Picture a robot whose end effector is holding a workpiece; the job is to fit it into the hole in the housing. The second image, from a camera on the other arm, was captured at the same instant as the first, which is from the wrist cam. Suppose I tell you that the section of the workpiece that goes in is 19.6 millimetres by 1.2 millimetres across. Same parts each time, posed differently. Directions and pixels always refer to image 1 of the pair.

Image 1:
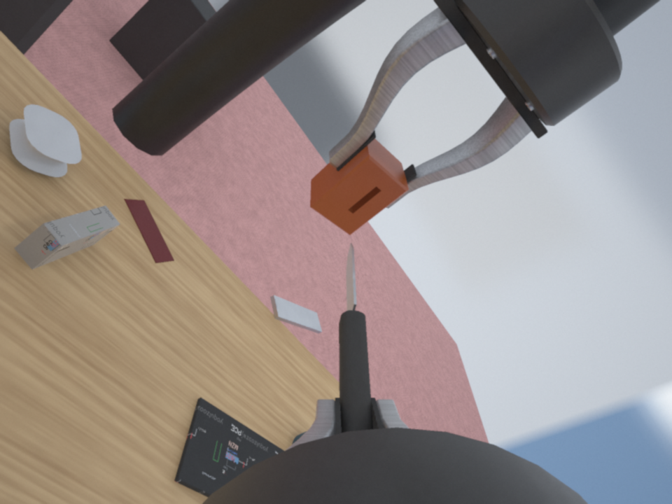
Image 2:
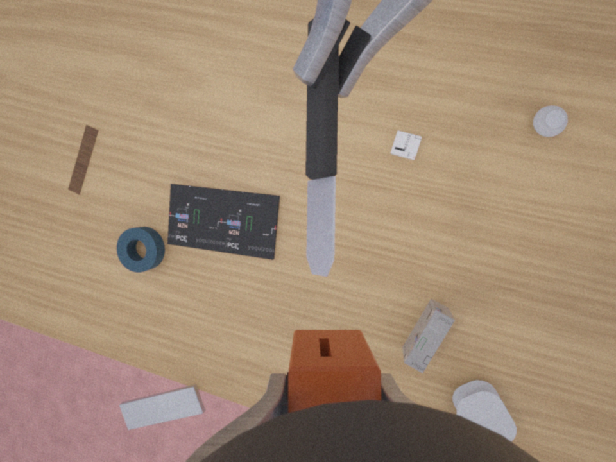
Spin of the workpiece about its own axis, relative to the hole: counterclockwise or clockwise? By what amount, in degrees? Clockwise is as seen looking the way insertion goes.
counterclockwise, 36.1°
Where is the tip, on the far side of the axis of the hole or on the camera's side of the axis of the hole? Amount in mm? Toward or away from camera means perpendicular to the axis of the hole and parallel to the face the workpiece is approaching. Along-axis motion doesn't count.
far side, 11.6 mm
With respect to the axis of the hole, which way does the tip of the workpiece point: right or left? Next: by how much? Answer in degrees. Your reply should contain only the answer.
right, 1.4°
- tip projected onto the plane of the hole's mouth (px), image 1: [347, 217]

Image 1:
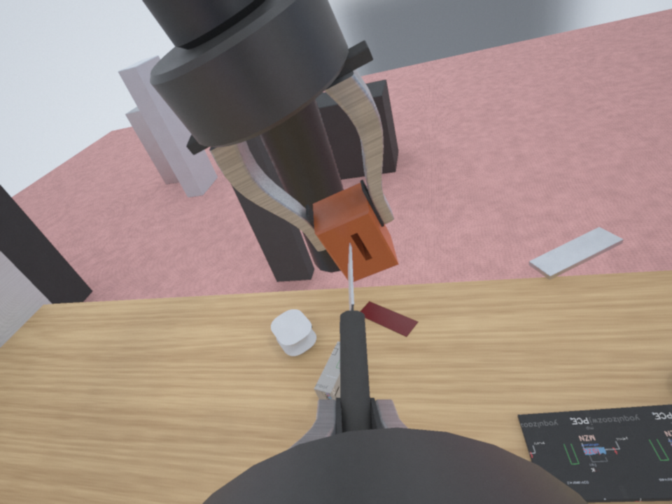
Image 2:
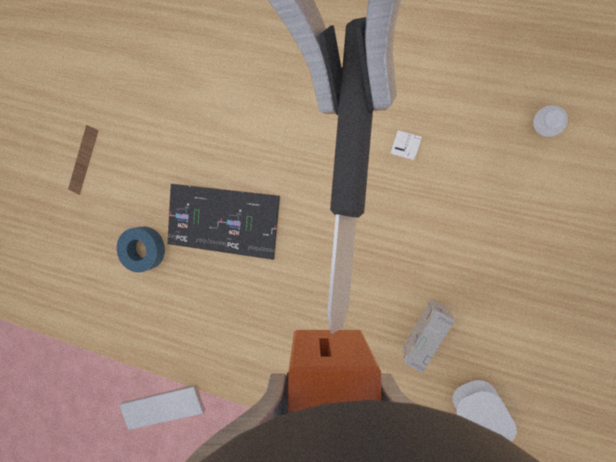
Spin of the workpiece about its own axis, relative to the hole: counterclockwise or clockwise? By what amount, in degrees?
clockwise, 26.6°
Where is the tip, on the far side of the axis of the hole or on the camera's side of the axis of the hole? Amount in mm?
camera's side, 8.4 mm
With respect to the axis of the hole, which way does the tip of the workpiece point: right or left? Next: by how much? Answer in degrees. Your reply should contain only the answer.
right, 4.6°
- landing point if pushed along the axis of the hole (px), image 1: [347, 238]

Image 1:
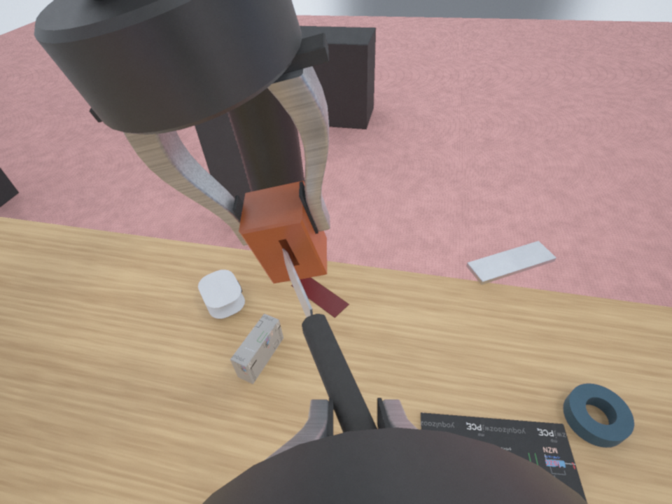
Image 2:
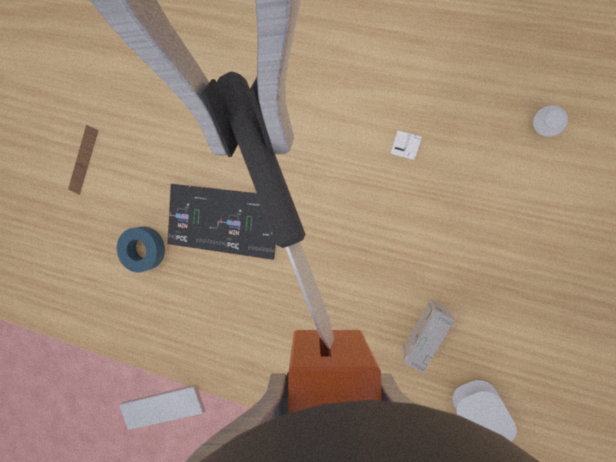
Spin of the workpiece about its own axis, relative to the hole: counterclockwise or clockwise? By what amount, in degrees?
clockwise, 13.1°
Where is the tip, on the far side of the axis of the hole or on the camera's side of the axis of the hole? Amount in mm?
far side, 0.9 mm
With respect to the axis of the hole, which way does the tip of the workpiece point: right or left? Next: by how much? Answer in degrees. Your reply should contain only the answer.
left, 19.8°
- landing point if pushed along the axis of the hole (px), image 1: [284, 253]

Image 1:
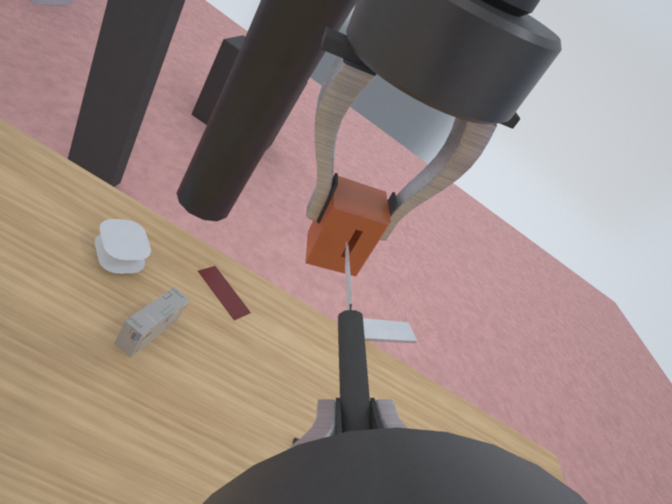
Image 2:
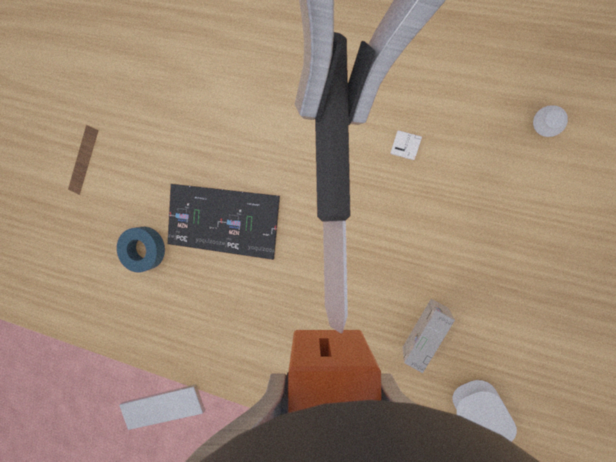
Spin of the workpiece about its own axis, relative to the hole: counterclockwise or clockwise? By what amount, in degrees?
counterclockwise, 20.8°
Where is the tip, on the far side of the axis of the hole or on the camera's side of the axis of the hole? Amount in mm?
camera's side, 4.1 mm
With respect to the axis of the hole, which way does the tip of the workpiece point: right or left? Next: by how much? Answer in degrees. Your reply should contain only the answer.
left, 1.1°
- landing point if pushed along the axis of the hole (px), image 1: [345, 239]
